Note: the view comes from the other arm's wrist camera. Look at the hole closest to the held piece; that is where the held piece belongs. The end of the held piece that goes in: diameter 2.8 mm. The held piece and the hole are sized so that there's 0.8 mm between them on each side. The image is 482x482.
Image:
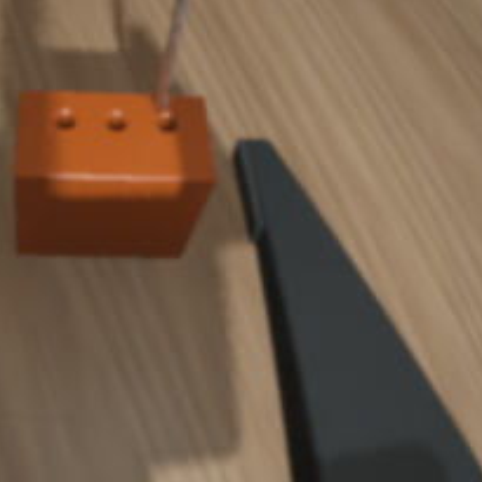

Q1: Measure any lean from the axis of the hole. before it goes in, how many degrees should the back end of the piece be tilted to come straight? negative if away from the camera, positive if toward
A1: +3°
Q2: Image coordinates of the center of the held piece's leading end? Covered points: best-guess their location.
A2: (158, 115)
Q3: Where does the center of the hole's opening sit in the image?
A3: (166, 123)
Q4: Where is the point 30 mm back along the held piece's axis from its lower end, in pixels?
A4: (178, 19)
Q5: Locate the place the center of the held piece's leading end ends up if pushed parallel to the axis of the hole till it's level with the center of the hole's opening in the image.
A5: (157, 119)
